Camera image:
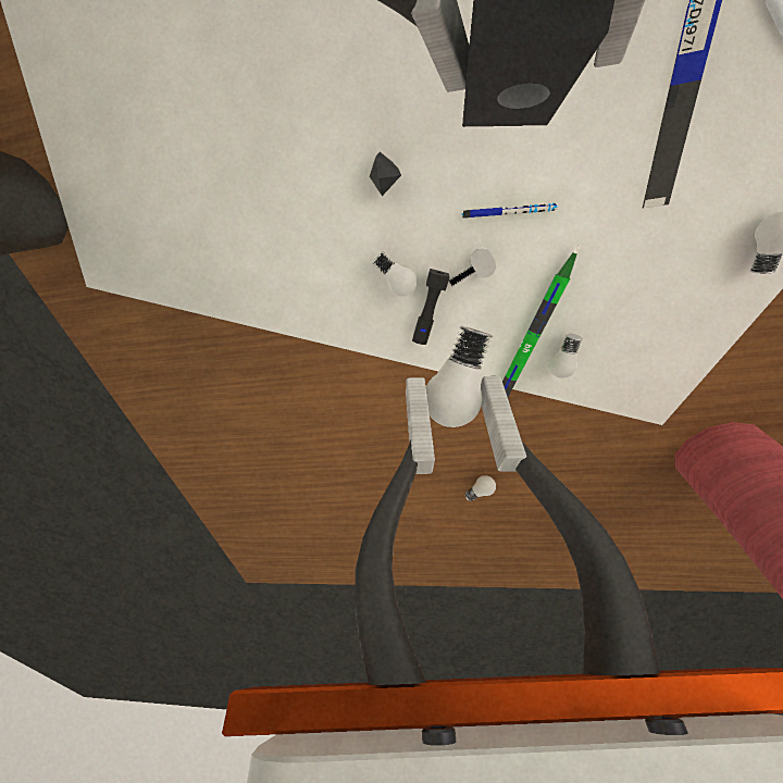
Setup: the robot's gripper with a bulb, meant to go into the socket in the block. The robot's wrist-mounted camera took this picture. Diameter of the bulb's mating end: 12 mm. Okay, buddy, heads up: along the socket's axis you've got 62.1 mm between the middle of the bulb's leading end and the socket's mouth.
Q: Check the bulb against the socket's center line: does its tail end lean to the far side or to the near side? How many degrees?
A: near side, 8 deg

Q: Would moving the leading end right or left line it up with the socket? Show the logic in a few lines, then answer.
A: Leading end at (476, 329), socket at (522, 96)
Gap along the axis ≈ 62.1 mm
Pushed straight in, it lands at (506, 100)
Its miss has a component of 16.0 px left
Scale that way ≈ 3.94 px/mm
Offset = 16.0 / 3.94 = 4.1 mm
So: right

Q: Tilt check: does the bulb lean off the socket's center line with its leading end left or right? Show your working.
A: Leading end at (476, 329)
30 mm back along its center line: (447, 411)
If it were straight, that would be at (466, 411)
The difference has a component of 17.7 px left
At about 2.81 px/mm, that's 17.7 / 2.81 = 6.3 mm
Its tail end leans asin(6.3 / 30) = 12° that way, so its leading end points right
So: right

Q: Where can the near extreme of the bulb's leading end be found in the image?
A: (476, 330)

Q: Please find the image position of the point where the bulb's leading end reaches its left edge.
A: (460, 324)

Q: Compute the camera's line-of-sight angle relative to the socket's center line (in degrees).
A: 68 deg

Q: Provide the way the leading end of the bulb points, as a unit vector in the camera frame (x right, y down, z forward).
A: [0.28, -0.93, -0.26]

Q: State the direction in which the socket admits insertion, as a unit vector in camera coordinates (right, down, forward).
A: [0.04, -0.94, -0.34]

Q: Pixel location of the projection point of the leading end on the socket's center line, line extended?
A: (489, 331)
